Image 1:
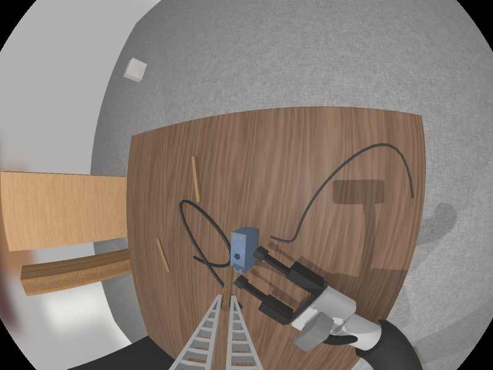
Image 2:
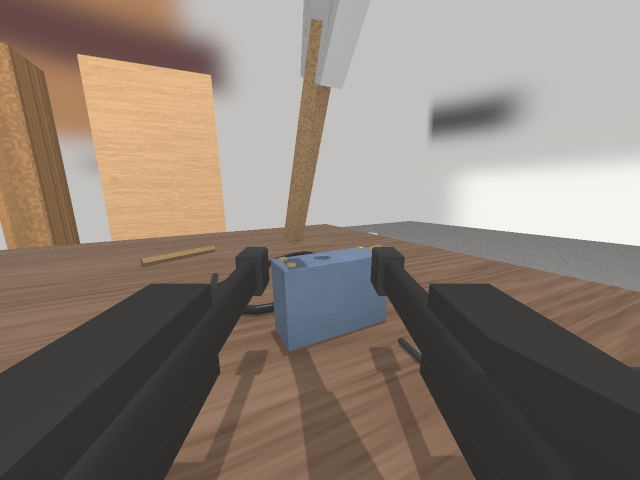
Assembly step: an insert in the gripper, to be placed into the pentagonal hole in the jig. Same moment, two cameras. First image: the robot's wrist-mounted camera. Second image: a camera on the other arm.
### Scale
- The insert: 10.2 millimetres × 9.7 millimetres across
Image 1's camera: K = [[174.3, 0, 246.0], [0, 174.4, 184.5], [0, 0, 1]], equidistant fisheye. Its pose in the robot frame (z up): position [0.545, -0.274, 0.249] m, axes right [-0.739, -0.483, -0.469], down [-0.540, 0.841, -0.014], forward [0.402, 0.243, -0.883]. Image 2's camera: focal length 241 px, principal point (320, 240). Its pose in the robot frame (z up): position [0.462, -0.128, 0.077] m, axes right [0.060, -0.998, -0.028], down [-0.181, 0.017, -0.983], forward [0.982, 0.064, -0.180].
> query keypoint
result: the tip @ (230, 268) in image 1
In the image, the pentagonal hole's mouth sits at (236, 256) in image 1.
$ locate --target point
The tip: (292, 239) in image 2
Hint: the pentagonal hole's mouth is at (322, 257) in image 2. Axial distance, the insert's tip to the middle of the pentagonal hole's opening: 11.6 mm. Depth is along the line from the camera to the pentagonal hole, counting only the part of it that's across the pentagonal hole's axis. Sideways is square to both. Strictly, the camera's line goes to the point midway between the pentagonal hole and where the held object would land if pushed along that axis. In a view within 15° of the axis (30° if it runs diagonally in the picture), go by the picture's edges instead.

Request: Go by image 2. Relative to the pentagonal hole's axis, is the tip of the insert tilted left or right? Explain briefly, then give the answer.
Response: Tip at (292, 239)
50 mm back along its center line: (307, 146)
If it were straight, that would be at (287, 142)
The difference has a component of 20.2 px right
At about 2.15 px/mm, that's 20.2 / 2.15 = 9.4 mm
Its rear end leans asin(9.4 / 50) = 11° that way, so its tip points left
=> left
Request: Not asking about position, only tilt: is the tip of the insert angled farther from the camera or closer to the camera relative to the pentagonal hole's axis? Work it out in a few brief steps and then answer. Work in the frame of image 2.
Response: If it were straight, the insert would be seen about 80° from end-on
It's seen about 52° from end-on
Its rear end leans 80 - 52 = 28° closer to the camera, so its tip points farther from the camera
=> farther
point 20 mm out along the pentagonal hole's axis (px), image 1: (229, 261)
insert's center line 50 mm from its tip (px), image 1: (227, 287)
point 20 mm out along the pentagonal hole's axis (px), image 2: (321, 222)
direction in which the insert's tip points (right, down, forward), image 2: [-0.19, 0.78, 0.60]
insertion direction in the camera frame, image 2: [0.03, 0.98, 0.18]
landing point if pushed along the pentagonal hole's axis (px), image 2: (293, 259)
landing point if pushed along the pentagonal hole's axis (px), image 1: (234, 265)
